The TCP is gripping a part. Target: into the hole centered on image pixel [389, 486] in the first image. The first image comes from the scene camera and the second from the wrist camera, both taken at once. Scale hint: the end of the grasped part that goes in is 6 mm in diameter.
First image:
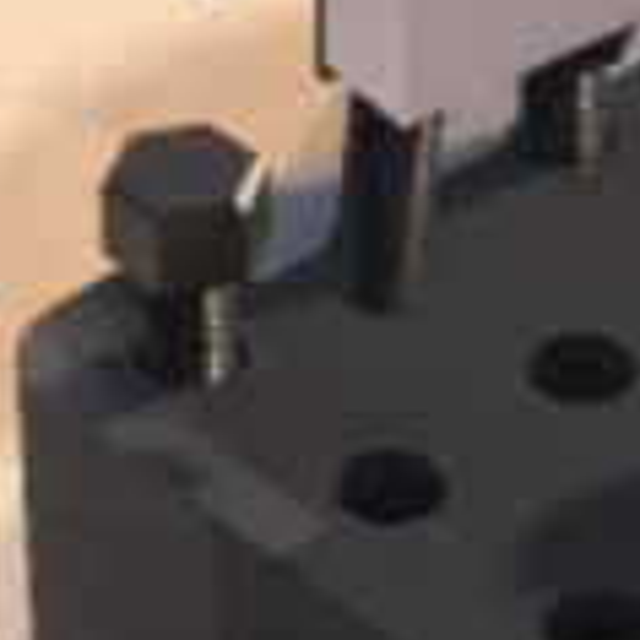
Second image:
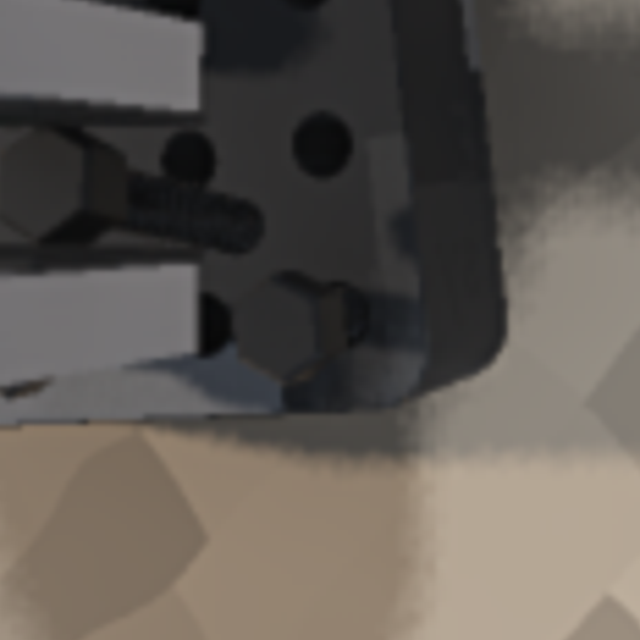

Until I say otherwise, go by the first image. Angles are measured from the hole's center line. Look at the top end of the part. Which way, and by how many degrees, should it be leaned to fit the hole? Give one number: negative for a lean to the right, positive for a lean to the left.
+5.6°

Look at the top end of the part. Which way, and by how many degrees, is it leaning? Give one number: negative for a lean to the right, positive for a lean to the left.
-5.6°

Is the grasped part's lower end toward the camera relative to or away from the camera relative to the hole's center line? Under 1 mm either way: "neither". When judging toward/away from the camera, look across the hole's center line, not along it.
away

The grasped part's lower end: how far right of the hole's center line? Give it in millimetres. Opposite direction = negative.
0

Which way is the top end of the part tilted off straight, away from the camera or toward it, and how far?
Toward the camera, 7.3 degrees

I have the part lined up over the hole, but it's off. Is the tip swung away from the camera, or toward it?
Away from the camera.
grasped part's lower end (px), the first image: (376,282)
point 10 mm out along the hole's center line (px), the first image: (386,352)
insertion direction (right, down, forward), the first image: [0.05, 0.90, 0.42]
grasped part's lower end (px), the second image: (240,227)
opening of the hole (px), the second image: (322,145)
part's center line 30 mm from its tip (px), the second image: (65,187)
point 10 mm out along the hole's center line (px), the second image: (277,145)
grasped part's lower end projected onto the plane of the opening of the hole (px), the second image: (274,223)
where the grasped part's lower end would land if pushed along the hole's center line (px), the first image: (379,381)

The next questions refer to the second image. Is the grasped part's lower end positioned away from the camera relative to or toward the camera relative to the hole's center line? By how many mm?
away, 6 mm

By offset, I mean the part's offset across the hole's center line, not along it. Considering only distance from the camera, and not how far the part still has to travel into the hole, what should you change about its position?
Move it closer to the camera
